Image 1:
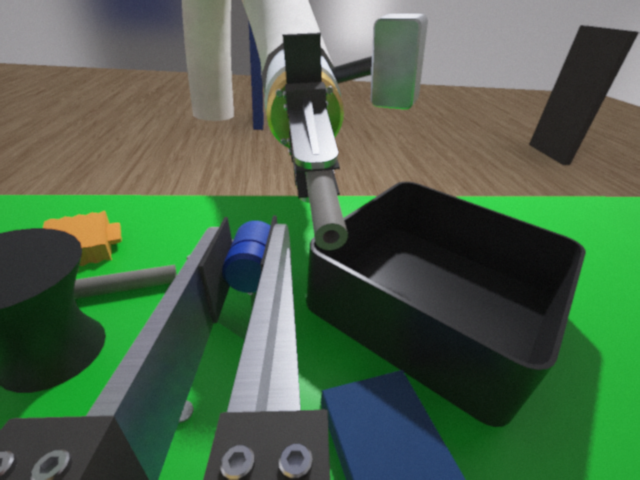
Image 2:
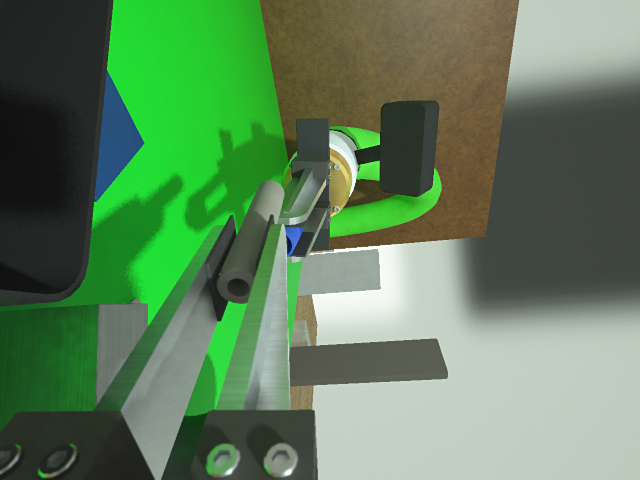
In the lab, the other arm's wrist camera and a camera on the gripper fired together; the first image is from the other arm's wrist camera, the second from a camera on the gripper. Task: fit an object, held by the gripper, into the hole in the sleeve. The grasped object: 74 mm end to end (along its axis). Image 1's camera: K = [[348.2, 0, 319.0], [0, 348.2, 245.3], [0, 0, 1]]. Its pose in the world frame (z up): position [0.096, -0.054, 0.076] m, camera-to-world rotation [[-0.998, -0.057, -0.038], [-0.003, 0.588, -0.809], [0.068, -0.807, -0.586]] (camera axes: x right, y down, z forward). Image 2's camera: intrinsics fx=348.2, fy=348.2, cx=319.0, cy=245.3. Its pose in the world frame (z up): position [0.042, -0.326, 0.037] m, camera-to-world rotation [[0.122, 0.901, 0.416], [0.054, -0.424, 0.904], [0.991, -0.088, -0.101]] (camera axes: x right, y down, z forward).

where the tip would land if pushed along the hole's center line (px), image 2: (272, 191)
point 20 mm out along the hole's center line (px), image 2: (268, 262)
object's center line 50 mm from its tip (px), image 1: (319, 177)
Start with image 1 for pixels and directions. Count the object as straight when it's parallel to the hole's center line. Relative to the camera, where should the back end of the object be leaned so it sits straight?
Away from the camera
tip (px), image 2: (270, 193)
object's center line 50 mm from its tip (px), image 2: (252, 246)
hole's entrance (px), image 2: (279, 244)
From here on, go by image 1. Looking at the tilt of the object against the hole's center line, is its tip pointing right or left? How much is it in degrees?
right, 6.2°
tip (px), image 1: (331, 236)
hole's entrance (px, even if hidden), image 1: (257, 239)
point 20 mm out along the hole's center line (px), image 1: (264, 217)
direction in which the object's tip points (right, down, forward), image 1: [0.09, 0.62, -0.78]
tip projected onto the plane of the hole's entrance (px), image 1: (331, 240)
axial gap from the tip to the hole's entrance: 2.8 mm
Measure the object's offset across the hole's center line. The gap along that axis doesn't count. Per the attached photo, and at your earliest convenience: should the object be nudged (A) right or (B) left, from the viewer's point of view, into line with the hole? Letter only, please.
B
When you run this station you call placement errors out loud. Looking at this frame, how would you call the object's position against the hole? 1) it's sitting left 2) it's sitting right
2
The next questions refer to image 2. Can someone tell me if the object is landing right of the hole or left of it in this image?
It's landing left of it.
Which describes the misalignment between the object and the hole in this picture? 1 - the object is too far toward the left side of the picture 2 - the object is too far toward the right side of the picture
1
